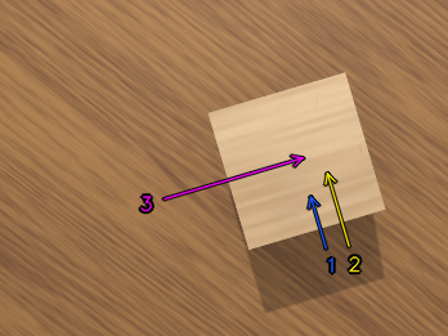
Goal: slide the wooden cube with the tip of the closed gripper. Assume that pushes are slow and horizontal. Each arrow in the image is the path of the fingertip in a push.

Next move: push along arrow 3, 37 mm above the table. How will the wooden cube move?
It slides along with almost no turn.

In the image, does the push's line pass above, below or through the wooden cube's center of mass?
Through it

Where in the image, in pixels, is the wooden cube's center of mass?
(298, 158)

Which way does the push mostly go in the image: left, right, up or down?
right

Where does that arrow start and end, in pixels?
From (163, 199) to (302, 158)
